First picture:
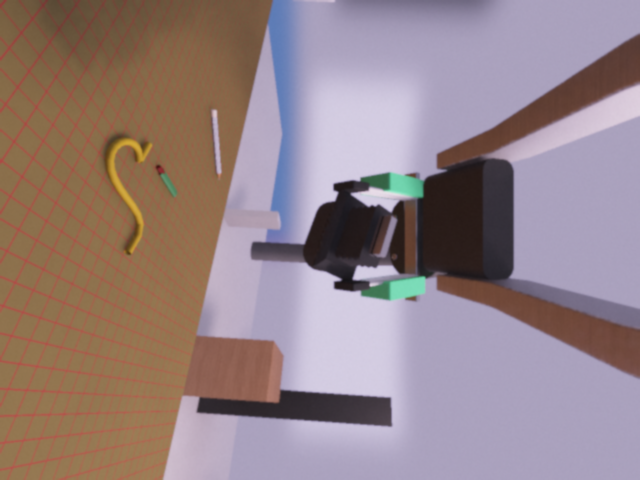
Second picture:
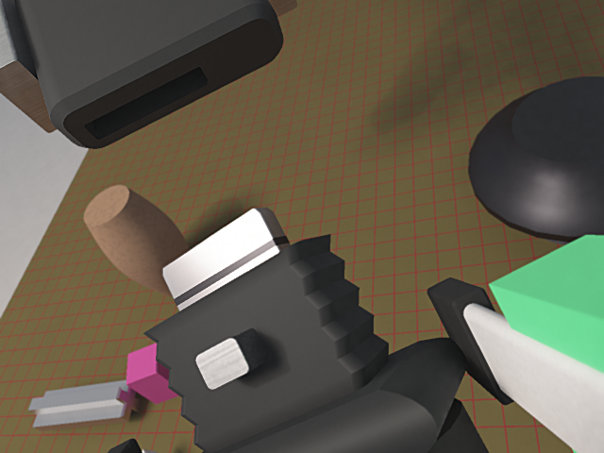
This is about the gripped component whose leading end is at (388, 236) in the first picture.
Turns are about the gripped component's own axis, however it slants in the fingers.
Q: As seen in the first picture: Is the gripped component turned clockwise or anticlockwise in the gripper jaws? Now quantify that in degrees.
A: 23° clockwise
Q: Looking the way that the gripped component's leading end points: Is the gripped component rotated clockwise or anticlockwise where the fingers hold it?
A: Anticlockwise
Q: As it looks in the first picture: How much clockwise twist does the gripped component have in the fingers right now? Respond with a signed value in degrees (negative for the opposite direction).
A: +23
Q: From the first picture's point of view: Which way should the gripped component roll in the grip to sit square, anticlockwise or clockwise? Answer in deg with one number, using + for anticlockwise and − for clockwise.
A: +23
